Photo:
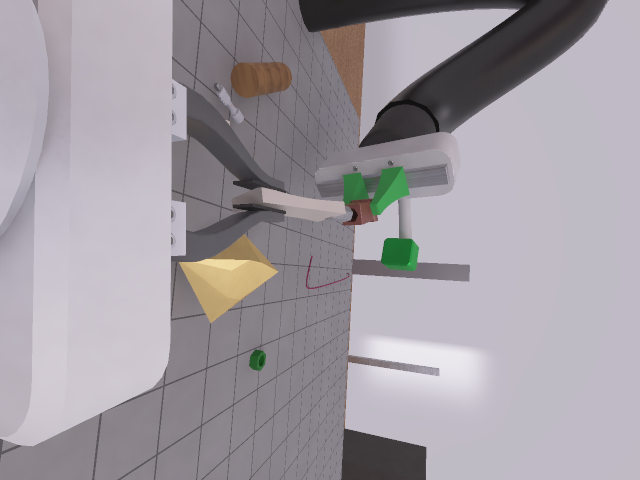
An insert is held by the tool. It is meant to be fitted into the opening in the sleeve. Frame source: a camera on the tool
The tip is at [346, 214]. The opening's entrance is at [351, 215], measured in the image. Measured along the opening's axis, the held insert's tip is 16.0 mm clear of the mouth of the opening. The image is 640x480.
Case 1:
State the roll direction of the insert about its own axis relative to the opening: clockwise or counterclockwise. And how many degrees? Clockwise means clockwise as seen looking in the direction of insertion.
9.9° counterclockwise
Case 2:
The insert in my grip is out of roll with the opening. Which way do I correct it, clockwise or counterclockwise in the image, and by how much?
Clockwise, by 9.9°.
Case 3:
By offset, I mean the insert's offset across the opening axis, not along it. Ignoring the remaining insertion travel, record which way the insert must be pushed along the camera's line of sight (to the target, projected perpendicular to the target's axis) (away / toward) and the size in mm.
Away, 5.6 mm
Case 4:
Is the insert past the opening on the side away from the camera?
No
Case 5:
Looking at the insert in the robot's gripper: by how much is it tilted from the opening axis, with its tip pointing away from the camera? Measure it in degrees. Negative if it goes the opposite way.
-2.6
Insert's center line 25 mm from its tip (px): [325, 211]
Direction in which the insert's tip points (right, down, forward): [0.63, 0.02, 0.78]
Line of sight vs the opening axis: 28.5°
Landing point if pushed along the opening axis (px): [356, 211]
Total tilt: 14.8°
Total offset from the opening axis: 5.8 mm
